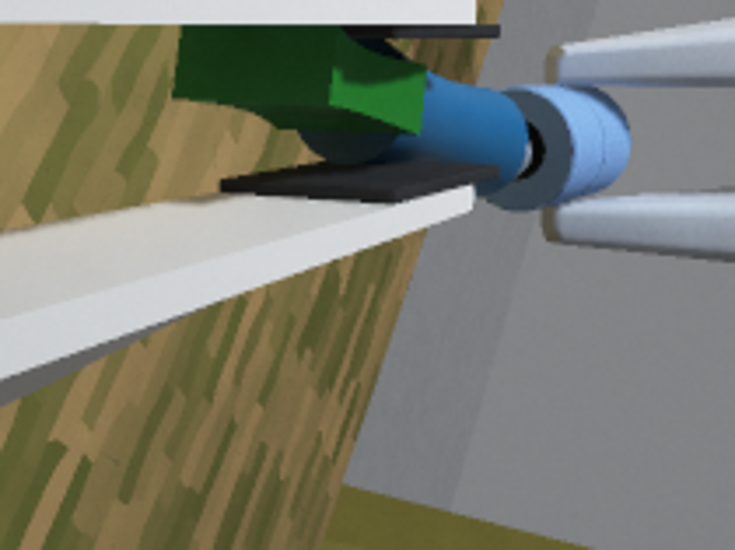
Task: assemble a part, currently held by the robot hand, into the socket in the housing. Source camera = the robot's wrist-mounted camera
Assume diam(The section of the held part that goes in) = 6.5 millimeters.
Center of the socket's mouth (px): (516, 149)
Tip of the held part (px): (508, 153)
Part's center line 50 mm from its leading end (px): (318, 85)
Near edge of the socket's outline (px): (542, 145)
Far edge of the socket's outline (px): (490, 153)
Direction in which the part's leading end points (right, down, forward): [0.36, 0.21, 0.91]
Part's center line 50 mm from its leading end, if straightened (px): (311, 184)
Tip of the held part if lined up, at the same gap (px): (496, 152)
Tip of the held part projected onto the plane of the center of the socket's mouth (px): (527, 150)

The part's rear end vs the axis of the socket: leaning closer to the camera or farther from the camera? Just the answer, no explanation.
Closer

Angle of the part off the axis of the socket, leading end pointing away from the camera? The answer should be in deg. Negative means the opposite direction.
2

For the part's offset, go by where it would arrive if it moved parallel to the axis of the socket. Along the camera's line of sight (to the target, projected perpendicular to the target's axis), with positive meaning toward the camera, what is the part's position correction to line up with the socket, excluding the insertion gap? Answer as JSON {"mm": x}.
{"mm": -1.5}

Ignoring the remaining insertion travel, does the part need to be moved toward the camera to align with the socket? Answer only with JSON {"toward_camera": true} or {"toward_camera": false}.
{"toward_camera": false}

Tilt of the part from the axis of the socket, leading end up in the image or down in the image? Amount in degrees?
Down, 10°

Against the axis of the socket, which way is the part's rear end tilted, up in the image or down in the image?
Up
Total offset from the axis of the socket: 1.6 mm
